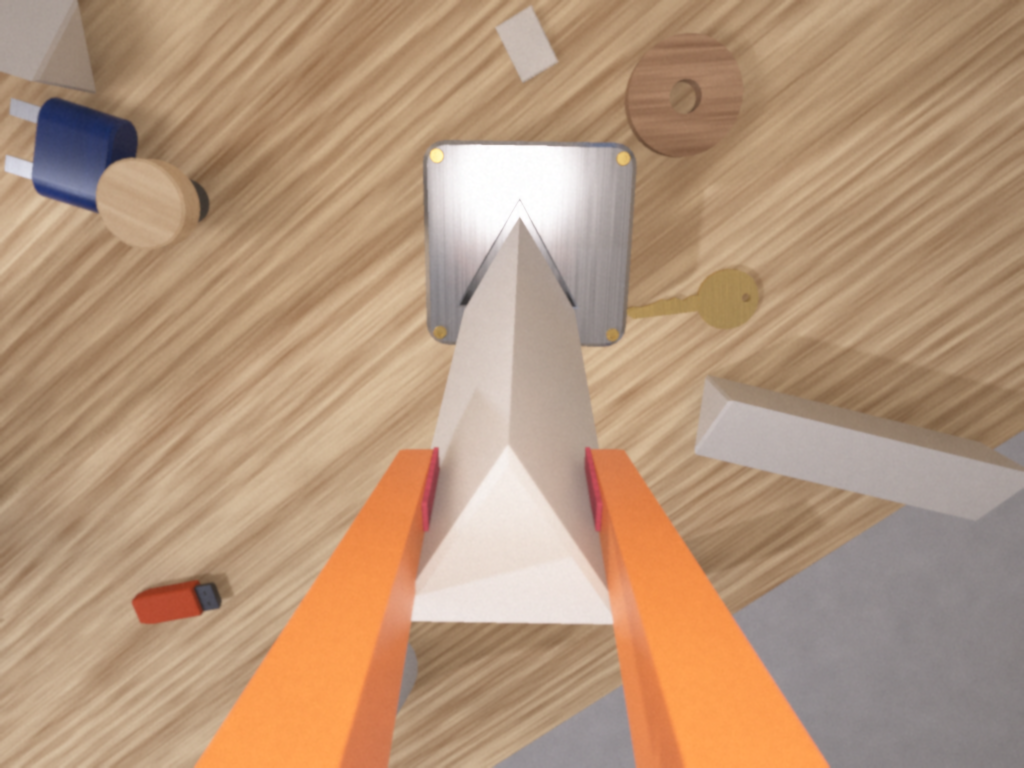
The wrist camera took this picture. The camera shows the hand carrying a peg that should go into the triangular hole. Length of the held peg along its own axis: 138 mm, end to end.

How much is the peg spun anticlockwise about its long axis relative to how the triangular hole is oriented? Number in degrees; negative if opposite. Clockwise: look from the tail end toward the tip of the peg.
1
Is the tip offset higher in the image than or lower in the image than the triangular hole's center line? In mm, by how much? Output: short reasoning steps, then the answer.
Tip at (519, 279), triangular hole at (518, 272)
Gap along the axis ≈ 31.6 mm
Pushed straight in, it lands at (518, 267)
Its miss has a component of 5.3 px toward the top of the picture
Scale that way ≈ 2.66 px/mm
Offset = 5.3 / 2.66 = 2.0 mm
Answer: Higher, 2.0 mm
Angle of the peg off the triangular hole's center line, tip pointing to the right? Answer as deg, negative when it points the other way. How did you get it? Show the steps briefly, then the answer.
Tip at (519, 279)
50 mm back along its center line: (517, 338)
If it were straight, that would be at (521, 307)
The difference has a component of 4.1 px to the left
At about 3.81 px/mm, that's 4.1 / 3.81 = 1.1 mm
Its tail end leans asin(1.1 / 50) = 1° that way, so its tip points to the right
Answer: 1
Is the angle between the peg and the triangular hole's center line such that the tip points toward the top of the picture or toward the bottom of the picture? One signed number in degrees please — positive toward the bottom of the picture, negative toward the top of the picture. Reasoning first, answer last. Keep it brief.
Tip at (519, 279)
50 mm back along its center line: (517, 338)
If it were straight, that would be at (521, 307)
The difference has a component of 31.5 px toward the bottom of the picture
At about 3.75 px/mm, that's 31.5 / 3.75 = 8.4 mm
Its tail end leans asin(8.4 / 50) = 10° that way, so its tip points toward the top of the picture
Answer: -10
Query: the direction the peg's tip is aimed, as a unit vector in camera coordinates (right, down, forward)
[0.02, -0.45, 0.89]
